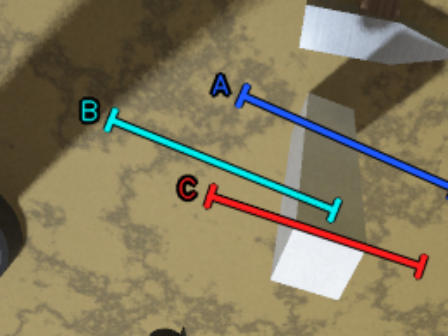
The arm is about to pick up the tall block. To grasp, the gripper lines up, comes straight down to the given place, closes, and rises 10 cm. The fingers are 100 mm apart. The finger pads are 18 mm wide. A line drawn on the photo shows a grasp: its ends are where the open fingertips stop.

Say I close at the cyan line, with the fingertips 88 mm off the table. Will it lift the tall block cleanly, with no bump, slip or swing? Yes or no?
No
